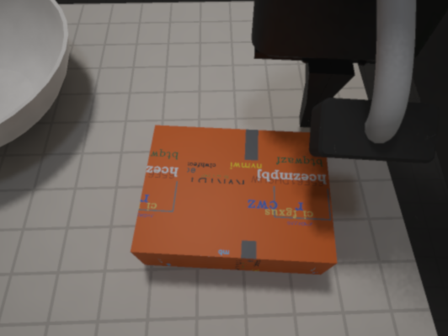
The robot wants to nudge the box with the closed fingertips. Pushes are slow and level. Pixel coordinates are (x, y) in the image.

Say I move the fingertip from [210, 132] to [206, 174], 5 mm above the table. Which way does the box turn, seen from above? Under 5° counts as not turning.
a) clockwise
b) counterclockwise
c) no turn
b
